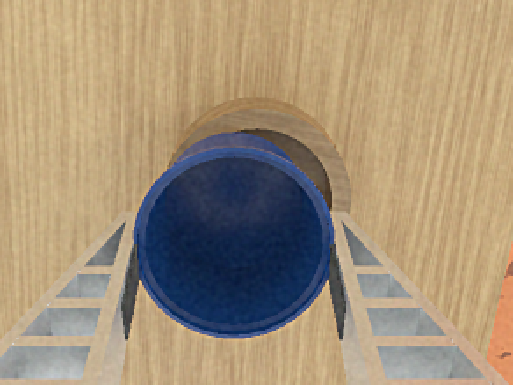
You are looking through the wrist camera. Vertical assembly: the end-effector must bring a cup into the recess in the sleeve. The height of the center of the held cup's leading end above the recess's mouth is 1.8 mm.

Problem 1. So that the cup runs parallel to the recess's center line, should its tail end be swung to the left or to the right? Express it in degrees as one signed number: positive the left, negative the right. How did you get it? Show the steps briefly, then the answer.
Leading end at (233,203)
30 mm back along its center line: (233,240)
If it were straight, that would be at (233,245)
The difference has a component of 1.0 px to the right
At about 4.41 px/mm, that's 1.0 / 4.41 = 0.2 mm
Its tail end leans asin(0.2 / 30) = 0° that way
Answer: 0

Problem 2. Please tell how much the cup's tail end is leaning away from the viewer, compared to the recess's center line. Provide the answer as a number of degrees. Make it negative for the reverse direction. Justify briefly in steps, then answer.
If it were straight, the cup would be seen about 18° from end-on
It's seen about 16° from end-on
Its tail end leans 18 - 16 = 2° toward the viewer, so its leading end points away from the viewer
Answer: -2

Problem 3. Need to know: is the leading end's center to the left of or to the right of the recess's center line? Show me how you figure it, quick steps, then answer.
Leading end at (233,203), recess at (256,203)
Gap along the axis ≈ 1.8 mm
Pushed straight in, it lands at (233,201)
Its miss has a component of 22.3 px to the left
Scale that way ≈ 3.71 px/mm
Offset = 22.3 / 3.71 = 6.0 mm
Answer: left
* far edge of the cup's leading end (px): (236,270)
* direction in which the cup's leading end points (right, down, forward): [0.00, -0.32, 0.95]
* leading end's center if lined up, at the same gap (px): (256,205)
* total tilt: 2°
